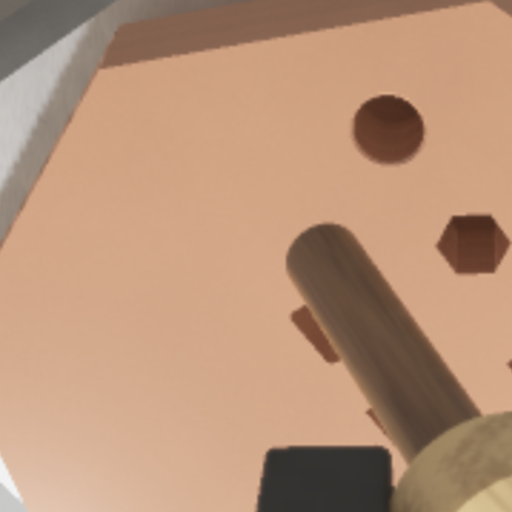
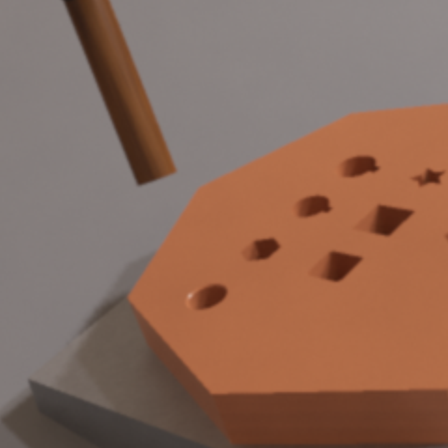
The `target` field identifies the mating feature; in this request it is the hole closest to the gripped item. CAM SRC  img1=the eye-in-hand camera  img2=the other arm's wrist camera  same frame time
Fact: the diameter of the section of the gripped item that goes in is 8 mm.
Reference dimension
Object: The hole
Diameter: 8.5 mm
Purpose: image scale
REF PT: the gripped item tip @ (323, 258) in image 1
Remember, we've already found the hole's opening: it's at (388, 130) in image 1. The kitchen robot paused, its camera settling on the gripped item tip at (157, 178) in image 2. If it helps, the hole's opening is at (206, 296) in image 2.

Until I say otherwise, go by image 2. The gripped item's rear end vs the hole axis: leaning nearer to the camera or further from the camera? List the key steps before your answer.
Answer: If it were straight, the gripped item would be seen about 65° from end-on
It's seen about 88° from end-on
Its rear end leans 88 - 65 = 23° further from the camera, so its tip points nearer to the camera
Answer: Further
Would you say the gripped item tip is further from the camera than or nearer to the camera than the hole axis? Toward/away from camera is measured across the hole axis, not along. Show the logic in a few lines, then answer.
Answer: Image 2: tip at (157, 178), hole at (206, 296)
Image 1: tip at (323, 258), hole at (388, 130)
Let g be the gap along the axis, d the offset away from image 2's camera, and s the offset to the right in image 2
s ≈ -0.7 mm
In image 2 it looks 24.3 mm out along the axis: 0.85 g + 0.52 d = 24.3
In image 1 it looks -5.3 mm across the axis (right is positive): 1.0 d + 0.09 s = -5.3
Solving: g = 31.8 mm, d = -5.2 mm
Answer: Nearer
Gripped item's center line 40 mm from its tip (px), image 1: (473, 482)
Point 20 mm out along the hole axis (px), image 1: (380, 212)
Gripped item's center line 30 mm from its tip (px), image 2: (96, 26)
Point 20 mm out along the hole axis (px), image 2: (176, 217)
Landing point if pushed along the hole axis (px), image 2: (208, 310)
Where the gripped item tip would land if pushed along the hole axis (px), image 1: (343, 122)
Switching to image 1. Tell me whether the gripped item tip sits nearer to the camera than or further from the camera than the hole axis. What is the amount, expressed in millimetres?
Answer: 0.0 mm
